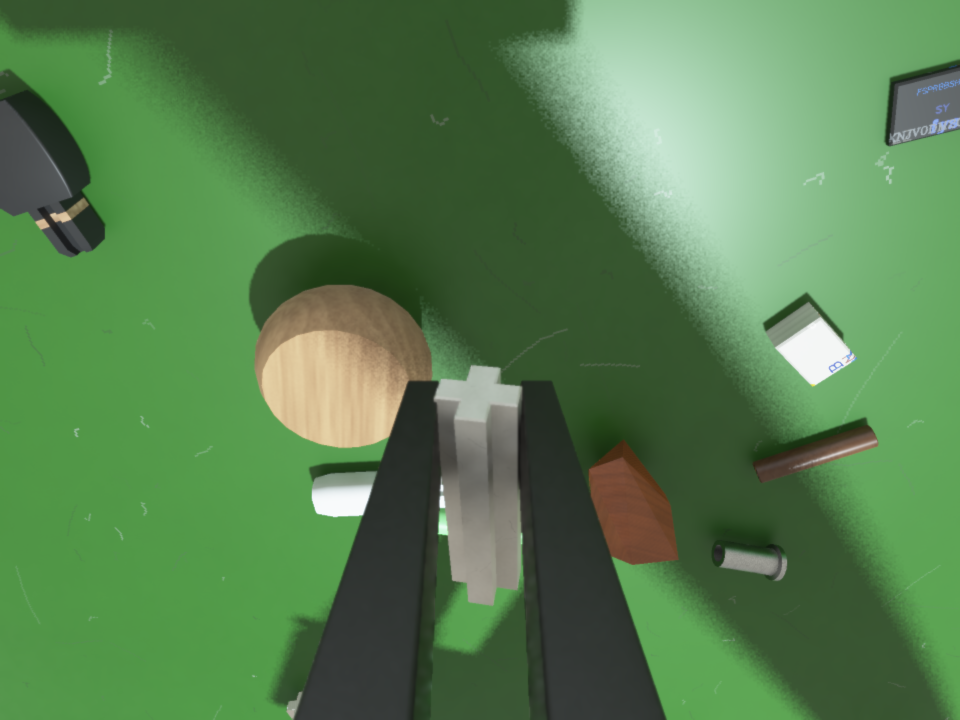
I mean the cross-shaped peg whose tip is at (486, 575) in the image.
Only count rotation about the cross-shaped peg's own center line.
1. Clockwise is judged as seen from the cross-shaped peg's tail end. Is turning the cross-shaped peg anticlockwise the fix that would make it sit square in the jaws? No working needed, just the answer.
yes
